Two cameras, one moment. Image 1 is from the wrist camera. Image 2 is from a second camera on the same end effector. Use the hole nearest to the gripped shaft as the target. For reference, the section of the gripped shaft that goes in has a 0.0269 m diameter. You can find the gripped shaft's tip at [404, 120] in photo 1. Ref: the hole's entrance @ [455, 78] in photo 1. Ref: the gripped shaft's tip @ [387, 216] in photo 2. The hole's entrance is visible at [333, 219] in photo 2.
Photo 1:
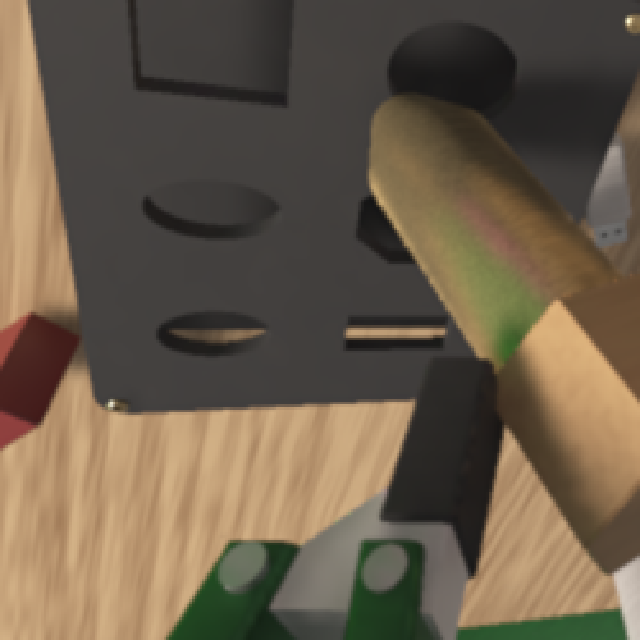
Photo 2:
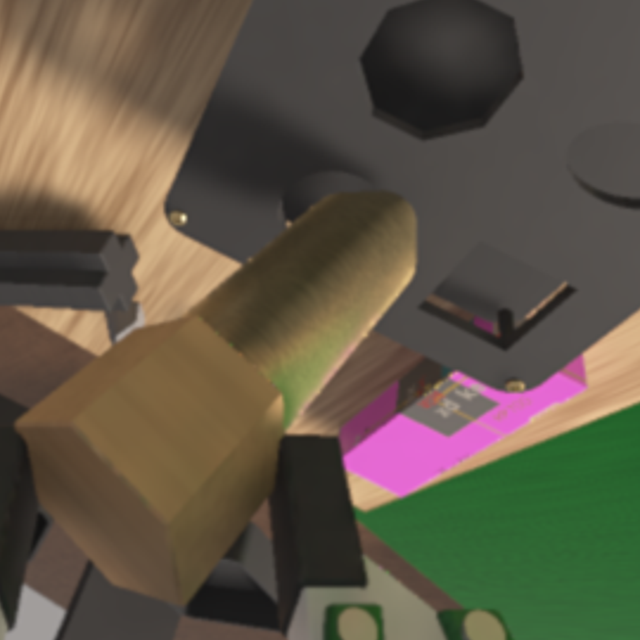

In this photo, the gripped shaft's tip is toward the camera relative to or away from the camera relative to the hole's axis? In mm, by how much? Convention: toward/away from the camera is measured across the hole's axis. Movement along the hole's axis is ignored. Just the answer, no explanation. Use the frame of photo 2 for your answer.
toward, 5.8 mm

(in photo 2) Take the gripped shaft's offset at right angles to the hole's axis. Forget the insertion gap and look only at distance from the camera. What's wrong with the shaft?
Too close to the camera.

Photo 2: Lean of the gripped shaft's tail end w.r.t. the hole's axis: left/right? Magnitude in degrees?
left, 22 degrees

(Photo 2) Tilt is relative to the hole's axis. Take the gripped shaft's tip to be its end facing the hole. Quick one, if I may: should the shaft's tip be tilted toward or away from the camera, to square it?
Toward

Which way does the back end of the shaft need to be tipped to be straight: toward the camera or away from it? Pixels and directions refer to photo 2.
The back end needs to be tipped away from the camera.
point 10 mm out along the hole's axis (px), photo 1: [457, 103]
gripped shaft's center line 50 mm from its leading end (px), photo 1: [513, 264]
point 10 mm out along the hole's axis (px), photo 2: [328, 242]
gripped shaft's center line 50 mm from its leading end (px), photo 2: [277, 326]
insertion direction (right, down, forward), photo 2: [0.28, -0.58, 0.76]
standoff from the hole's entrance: 4.1 mm
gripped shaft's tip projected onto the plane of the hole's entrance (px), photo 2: [388, 207]
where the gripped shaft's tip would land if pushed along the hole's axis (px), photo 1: [403, 109]

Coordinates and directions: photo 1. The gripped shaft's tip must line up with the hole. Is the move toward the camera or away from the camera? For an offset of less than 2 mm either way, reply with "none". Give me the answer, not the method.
toward
